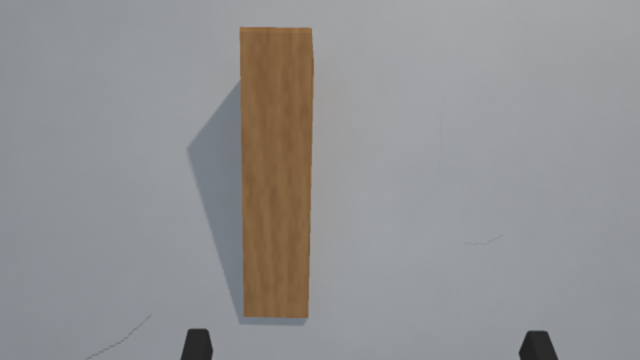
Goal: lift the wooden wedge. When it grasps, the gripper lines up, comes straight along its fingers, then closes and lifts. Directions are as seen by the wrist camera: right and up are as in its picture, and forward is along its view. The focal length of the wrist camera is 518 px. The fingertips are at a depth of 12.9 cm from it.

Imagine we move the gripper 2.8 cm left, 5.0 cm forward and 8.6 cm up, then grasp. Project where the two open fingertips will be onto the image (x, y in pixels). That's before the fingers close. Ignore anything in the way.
[161, 47] and [384, 47]

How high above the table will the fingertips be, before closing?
4.2 cm

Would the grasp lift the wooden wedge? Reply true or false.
false
